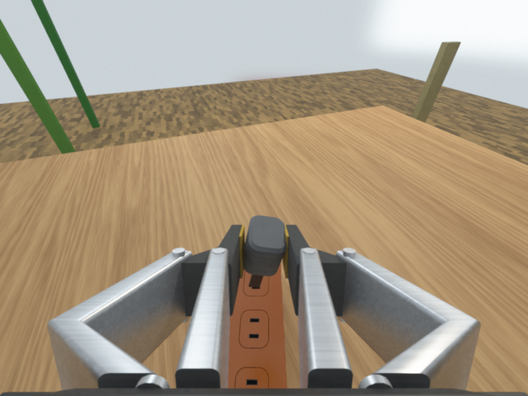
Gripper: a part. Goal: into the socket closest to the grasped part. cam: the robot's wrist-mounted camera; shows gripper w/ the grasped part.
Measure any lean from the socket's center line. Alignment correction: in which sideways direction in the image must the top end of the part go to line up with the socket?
Left
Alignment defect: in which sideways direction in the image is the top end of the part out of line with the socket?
Right
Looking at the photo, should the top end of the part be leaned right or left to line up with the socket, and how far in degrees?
Left, 11°
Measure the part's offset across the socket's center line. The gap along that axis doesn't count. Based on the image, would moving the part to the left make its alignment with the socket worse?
No
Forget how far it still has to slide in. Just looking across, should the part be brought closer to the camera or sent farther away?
farther away
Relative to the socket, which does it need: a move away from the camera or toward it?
away
